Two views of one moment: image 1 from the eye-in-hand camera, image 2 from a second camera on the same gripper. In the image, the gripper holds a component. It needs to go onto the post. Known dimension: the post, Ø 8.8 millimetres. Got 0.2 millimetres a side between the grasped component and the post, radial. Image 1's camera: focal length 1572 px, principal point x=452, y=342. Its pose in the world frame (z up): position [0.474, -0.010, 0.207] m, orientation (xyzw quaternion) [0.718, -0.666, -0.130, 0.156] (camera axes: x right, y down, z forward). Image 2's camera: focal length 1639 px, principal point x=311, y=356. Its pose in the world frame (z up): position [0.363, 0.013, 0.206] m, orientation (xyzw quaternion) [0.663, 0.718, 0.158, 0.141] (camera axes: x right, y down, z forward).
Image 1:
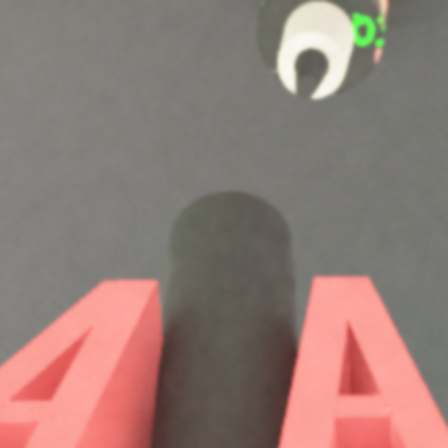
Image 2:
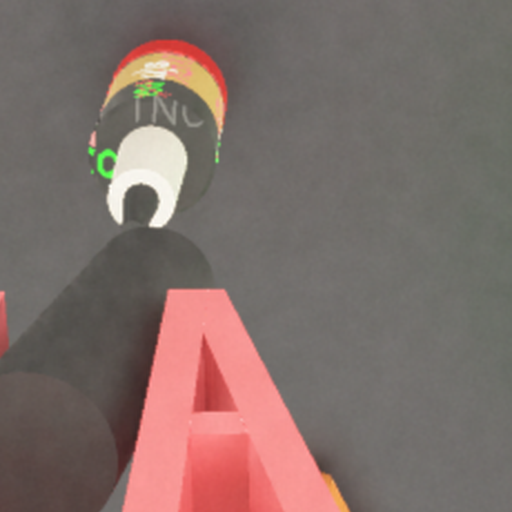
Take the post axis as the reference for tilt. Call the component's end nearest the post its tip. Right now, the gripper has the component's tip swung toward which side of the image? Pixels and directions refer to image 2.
Right
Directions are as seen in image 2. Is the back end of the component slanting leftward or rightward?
It slants leftward.
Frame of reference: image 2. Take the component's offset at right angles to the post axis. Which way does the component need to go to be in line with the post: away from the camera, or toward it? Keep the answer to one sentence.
It needs to go away from the camera.
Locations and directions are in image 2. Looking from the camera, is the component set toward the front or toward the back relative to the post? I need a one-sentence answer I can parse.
It is set toward the front.
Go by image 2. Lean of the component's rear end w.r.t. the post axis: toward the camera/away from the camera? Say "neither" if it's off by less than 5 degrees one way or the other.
Toward
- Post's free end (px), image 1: x=306, y=87
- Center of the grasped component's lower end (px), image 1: x=231, y=244
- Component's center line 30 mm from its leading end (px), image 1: x=228, y=421
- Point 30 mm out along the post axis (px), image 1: x=285, y=165
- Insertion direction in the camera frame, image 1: [-0.02, -0.40, 0.92]
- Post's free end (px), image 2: x=133, y=231
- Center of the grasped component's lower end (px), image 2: x=153, y=287
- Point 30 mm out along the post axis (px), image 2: x=104, y=339
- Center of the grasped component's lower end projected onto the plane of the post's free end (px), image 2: x=177, y=174
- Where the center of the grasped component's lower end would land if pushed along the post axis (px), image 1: x=262, y=145
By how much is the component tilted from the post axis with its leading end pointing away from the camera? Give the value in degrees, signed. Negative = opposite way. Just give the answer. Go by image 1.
-6
